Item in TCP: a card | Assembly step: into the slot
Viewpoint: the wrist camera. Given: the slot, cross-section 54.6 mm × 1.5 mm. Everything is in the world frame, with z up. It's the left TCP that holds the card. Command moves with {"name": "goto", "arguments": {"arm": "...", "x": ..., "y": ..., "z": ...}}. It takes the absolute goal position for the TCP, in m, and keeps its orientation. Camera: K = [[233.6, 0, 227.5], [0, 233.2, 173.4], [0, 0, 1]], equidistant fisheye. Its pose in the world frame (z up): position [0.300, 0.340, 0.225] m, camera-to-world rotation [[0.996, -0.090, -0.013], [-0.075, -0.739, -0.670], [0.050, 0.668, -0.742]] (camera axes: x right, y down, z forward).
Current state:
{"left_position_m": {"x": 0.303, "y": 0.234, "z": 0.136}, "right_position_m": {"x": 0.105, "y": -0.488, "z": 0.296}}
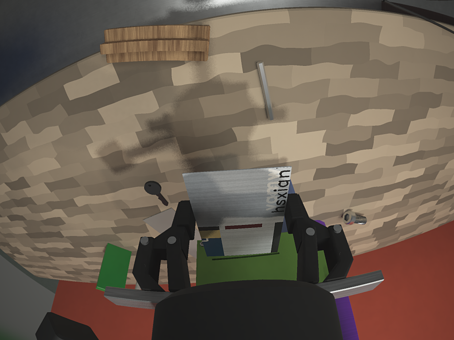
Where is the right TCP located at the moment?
{"x": 0.105, "y": -0.488, "z": 0.296}
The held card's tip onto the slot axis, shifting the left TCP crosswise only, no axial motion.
{"name": "goto", "arguments": {"arm": "left", "x": 0.306, "y": 0.234, "z": 0.133}}
